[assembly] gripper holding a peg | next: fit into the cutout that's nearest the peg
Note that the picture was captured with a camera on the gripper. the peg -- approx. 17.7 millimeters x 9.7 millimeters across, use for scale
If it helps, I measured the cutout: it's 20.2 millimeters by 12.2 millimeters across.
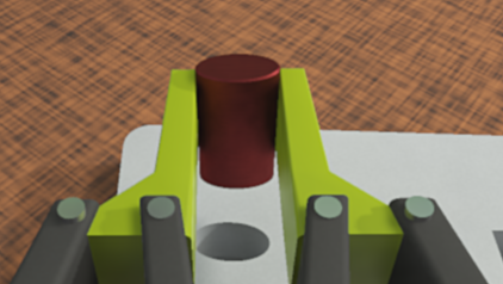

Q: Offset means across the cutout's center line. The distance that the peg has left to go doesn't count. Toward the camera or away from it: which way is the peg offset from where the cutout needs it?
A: Away

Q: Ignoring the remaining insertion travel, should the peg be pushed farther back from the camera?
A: No.

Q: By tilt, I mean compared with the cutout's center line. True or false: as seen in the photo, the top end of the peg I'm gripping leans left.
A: True

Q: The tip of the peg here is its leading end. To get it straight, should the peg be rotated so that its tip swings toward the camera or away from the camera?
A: Away from the camera

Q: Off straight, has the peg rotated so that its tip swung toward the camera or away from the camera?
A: Toward the camera

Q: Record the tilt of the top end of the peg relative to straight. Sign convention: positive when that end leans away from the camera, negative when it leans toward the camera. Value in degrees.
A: 3.0°
